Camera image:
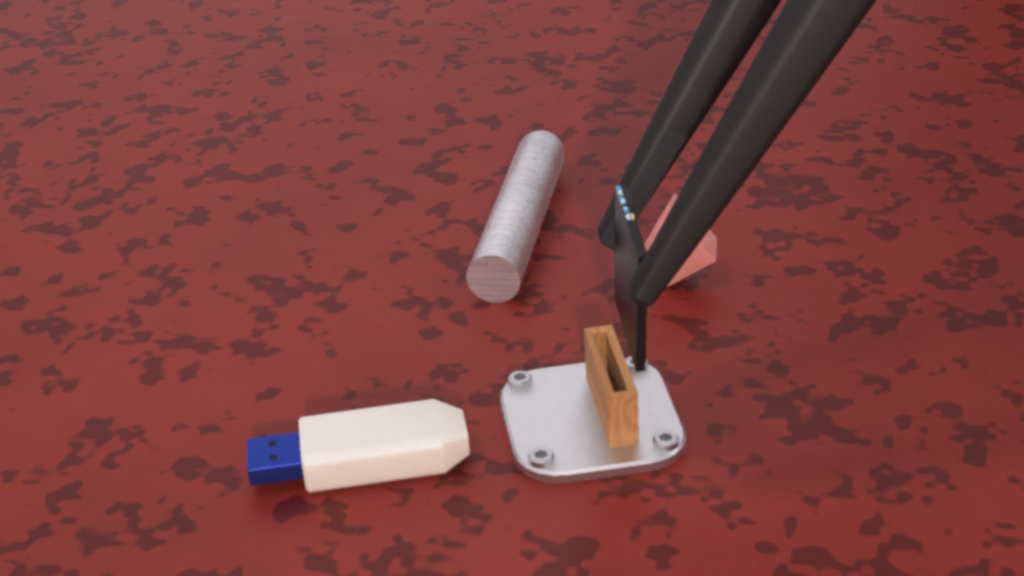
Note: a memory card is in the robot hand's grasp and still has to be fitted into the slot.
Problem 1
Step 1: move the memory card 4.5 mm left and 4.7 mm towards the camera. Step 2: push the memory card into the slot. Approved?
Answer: Not yet. That move goes the wrong way. Swing the memory card's rear end 10° away from the camera, pivoting on its leading end. Shift the memory card 4.5 mm left and 4.7 mm away from the camera. Then slide it straight in.
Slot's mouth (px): [609, 359]
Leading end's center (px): [629, 334]
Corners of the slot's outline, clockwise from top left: [593, 331], [605, 329], [627, 388], [614, 390]
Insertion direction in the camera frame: [0.06, 0.86, 0.51]
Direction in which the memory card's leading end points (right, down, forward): [0.04, 0.76, 0.64]
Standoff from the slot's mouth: 9.3 mm
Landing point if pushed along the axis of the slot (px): [630, 370]
